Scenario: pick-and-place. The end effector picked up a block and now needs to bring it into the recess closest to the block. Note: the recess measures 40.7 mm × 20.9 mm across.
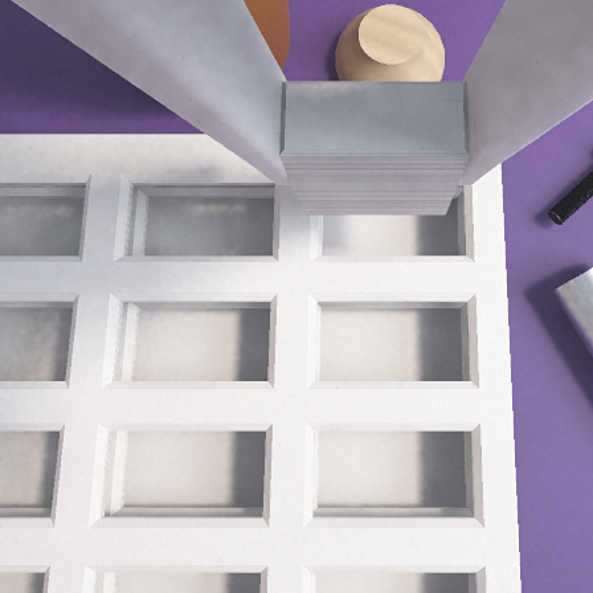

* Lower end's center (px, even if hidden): (374, 187)
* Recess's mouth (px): (391, 217)
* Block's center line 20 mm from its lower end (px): (374, 161)
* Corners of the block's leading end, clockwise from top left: (309, 162), (439, 162), (441, 212), (308, 212)
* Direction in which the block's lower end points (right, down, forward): [0.00, 0.24, 0.97]
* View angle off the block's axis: 16°
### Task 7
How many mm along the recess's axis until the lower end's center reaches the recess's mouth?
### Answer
Unclear from nearly end-on: probably 8 to 28 mm. A side view would help.
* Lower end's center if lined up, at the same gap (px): (393, 197)
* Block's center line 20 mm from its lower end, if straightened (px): (374, 161)
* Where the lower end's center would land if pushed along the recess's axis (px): (374, 207)
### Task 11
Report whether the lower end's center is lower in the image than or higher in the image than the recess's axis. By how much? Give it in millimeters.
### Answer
2.7 mm higher
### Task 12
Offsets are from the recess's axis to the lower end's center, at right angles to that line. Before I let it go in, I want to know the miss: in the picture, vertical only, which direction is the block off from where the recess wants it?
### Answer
Up
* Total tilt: 0°
